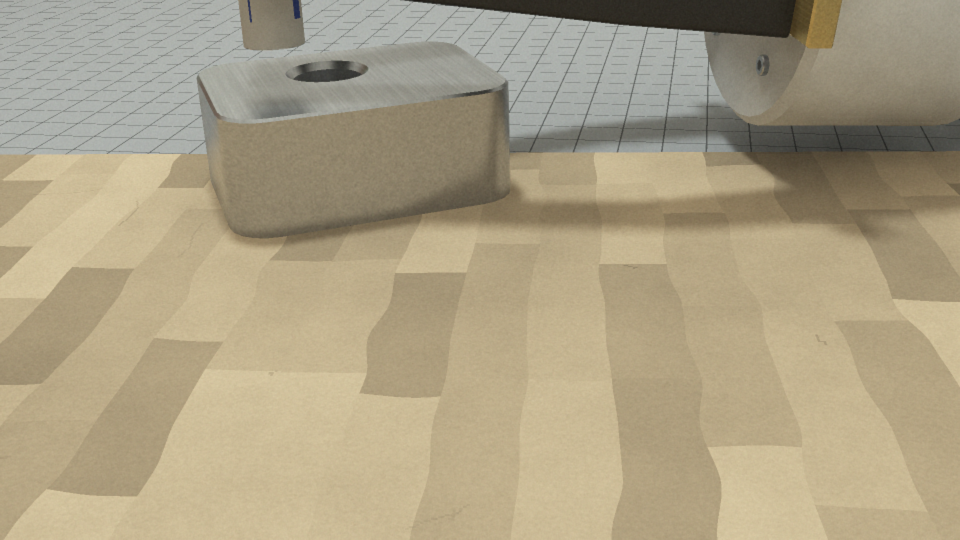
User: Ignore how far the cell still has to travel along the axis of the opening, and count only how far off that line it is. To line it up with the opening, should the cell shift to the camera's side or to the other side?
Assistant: the other side

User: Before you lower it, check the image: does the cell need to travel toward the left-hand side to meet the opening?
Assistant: No

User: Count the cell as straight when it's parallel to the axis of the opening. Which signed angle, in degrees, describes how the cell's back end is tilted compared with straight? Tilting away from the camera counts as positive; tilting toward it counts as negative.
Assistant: +5°

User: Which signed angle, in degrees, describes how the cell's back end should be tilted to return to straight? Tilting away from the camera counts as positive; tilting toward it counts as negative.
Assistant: -5°
